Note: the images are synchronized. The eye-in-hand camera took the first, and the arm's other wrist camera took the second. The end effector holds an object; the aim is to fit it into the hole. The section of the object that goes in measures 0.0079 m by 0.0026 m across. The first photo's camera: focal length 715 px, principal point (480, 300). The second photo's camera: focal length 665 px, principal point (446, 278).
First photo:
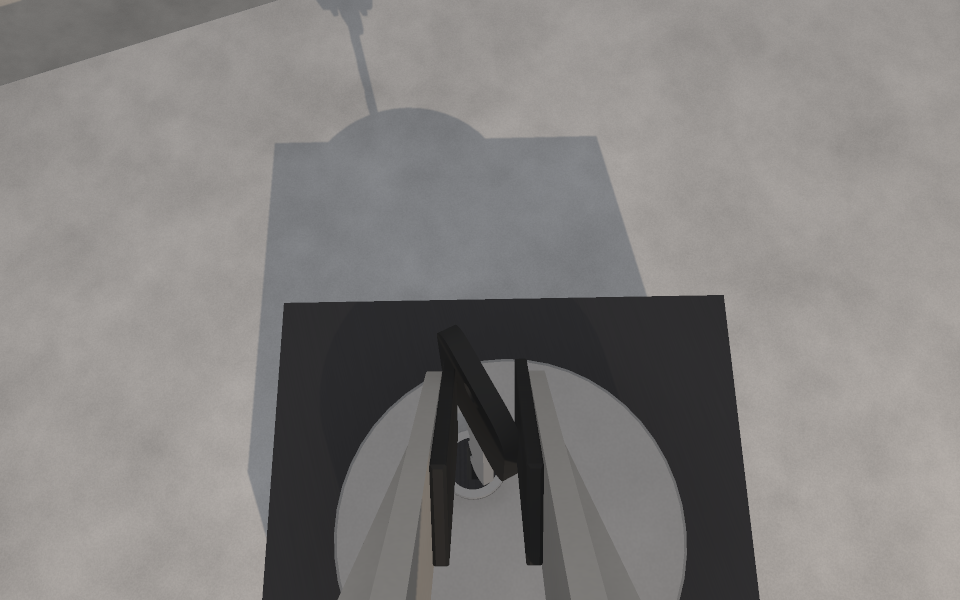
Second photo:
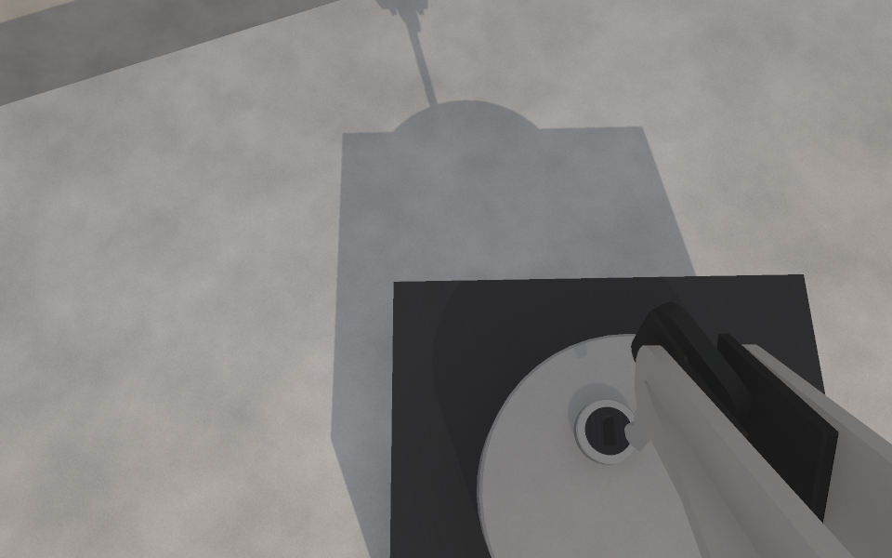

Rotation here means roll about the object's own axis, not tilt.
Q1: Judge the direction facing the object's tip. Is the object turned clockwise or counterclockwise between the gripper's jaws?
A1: clockwise
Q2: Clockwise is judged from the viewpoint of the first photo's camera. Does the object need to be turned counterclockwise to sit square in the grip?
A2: no
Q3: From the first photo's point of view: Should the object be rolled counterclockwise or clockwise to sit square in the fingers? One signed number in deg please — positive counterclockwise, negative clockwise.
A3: -27
